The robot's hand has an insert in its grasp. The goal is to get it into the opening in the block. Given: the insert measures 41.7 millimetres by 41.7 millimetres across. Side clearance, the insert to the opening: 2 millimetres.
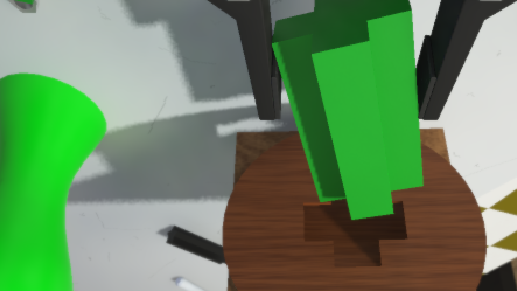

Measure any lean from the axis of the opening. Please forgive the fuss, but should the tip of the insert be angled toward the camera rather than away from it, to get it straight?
No
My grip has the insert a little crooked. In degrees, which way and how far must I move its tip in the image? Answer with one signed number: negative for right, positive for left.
16°
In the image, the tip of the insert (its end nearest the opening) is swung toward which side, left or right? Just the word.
right
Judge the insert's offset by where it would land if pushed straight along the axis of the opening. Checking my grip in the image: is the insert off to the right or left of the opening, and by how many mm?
Right, 3.3 mm
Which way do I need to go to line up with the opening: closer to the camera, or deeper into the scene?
Closer to the camera.
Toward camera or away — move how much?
7.7 mm toward the camera.
